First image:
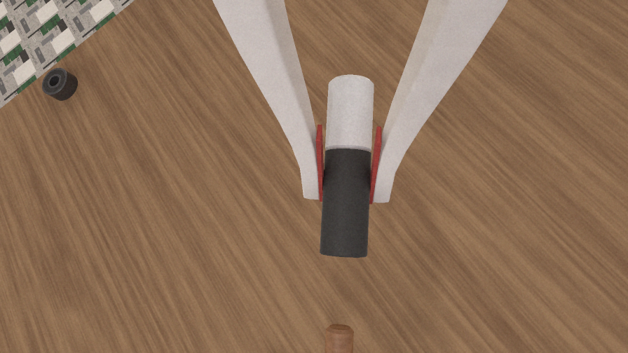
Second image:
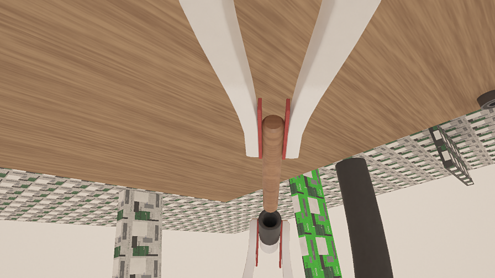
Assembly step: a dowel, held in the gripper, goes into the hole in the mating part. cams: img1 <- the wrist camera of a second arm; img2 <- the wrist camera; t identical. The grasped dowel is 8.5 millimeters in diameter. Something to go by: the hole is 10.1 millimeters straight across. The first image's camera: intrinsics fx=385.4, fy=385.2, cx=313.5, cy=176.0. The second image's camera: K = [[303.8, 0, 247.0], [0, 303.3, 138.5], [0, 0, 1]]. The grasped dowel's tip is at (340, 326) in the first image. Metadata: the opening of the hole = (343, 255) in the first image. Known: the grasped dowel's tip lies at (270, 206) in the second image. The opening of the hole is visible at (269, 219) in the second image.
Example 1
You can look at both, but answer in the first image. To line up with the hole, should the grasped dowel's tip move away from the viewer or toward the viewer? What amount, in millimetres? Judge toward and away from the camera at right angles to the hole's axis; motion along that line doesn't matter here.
Away, 0.1 mm
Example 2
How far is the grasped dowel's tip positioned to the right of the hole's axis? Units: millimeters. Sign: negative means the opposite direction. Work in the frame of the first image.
0.0
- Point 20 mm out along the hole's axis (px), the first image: (340, 320)
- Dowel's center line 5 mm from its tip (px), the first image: (339, 343)
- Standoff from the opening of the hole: 21.8 mm
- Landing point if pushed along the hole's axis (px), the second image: (269, 219)
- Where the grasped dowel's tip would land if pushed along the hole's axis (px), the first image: (343, 255)
